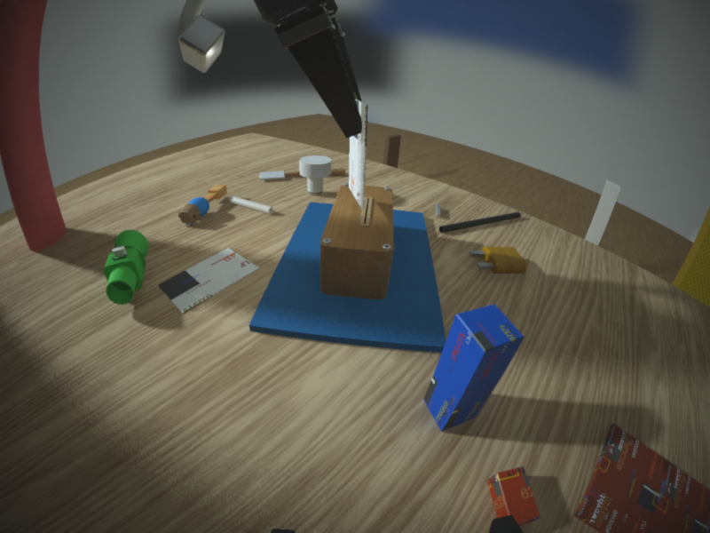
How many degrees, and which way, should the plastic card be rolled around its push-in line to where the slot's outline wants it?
18° clockwise.

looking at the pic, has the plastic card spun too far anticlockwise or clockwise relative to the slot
anticlockwise

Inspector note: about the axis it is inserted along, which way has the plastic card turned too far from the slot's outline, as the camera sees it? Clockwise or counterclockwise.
counterclockwise

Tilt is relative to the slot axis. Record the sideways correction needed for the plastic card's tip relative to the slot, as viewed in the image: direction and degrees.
Left, 2°

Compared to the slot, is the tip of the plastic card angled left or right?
Right.

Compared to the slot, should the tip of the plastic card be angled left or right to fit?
Left.

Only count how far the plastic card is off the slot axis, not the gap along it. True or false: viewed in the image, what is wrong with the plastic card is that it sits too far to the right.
False

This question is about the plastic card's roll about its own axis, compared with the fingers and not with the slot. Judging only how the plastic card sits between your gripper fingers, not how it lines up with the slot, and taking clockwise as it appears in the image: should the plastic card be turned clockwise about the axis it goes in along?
Yes
